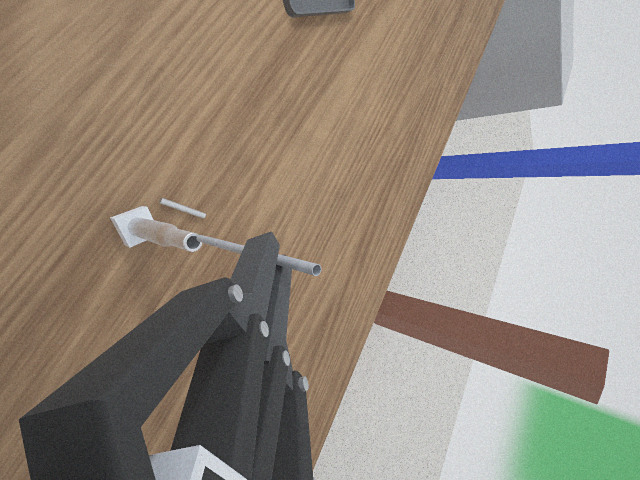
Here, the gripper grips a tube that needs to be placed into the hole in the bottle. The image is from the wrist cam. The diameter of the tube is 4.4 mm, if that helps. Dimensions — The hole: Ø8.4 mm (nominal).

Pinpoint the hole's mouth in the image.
x=193, y=242

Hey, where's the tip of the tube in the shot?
x=200, y=238

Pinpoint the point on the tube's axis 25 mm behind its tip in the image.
x=217, y=243

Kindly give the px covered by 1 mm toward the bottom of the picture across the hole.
1.6

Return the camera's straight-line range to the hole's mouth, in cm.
20.3 cm

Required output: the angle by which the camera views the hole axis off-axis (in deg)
25

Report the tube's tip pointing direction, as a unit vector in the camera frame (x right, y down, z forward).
[-0.68, -0.11, 0.73]

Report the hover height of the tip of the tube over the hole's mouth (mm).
2.5

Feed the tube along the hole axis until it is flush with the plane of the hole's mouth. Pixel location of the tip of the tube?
x=198, y=237

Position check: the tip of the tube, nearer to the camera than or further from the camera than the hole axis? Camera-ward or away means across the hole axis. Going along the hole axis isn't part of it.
Further

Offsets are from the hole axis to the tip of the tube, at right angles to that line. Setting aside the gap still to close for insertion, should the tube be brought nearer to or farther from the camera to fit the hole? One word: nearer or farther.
nearer

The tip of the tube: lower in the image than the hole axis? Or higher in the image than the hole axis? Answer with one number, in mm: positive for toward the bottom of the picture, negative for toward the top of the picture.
-3.5

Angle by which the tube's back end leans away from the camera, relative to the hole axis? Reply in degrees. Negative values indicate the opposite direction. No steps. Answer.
-3

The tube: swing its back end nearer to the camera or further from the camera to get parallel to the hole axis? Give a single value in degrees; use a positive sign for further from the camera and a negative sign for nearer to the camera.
+3
